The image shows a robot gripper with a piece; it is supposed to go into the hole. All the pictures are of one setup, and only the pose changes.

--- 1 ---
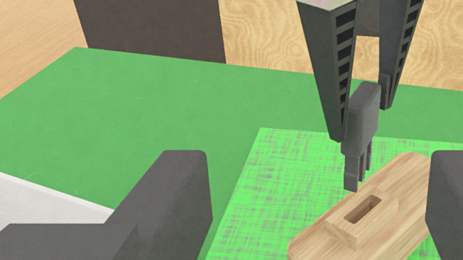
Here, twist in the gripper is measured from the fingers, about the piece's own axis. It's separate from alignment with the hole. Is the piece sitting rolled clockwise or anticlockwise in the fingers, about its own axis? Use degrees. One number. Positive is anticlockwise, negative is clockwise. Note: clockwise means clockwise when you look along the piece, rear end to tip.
+17
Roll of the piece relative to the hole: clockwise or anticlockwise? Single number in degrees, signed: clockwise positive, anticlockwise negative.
-17
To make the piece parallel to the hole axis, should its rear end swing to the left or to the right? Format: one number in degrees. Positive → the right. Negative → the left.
0
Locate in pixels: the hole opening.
(363, 208)

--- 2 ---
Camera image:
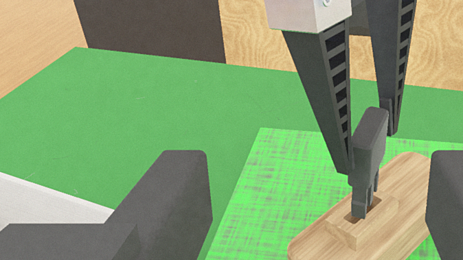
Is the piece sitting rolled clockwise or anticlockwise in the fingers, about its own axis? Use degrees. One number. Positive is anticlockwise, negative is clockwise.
+15
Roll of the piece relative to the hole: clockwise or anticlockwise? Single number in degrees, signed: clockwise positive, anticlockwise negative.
-19
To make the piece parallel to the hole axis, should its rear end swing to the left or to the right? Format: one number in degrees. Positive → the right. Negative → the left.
+1
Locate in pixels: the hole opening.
(363, 208)

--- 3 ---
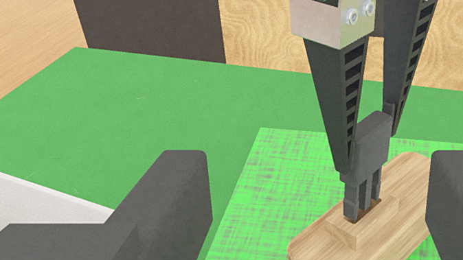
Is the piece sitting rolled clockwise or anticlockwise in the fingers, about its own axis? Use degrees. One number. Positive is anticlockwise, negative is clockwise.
0
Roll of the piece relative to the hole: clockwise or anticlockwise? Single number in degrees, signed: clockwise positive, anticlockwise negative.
-2
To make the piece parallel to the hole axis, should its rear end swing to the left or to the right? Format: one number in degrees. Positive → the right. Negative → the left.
0
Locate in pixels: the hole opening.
(363, 208)

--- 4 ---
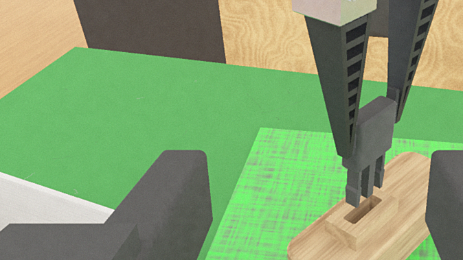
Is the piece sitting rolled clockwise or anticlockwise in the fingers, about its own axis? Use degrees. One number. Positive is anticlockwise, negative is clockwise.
0
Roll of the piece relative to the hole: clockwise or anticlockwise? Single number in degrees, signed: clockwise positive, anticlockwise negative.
0
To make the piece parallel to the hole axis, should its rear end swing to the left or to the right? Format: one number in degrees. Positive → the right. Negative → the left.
0
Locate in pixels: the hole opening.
(363, 208)

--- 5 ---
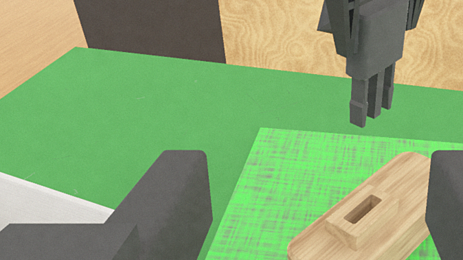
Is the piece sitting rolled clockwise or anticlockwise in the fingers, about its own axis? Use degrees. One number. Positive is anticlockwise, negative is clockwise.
+6
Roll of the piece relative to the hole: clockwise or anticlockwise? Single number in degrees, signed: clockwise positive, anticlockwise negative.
0
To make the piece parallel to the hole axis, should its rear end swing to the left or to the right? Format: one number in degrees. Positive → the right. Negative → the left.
0
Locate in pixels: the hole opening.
(363, 208)

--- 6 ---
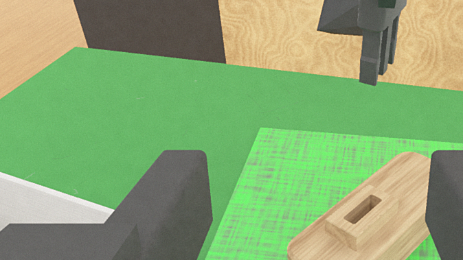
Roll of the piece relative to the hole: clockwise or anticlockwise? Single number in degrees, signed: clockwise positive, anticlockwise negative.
-14
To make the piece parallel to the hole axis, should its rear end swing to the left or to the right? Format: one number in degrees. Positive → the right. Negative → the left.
-1
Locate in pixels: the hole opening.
(363, 208)

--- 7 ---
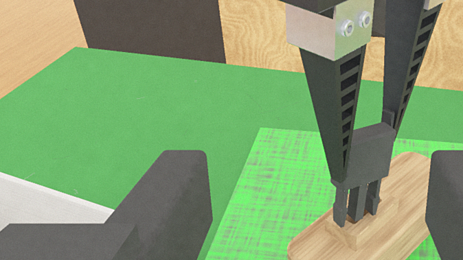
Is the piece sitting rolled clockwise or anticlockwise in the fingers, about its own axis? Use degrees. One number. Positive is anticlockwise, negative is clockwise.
-18
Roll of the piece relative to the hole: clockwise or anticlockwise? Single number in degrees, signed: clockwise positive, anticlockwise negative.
+18
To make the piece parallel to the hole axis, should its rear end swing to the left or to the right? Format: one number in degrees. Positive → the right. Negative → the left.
-3
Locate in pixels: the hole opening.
(363, 208)
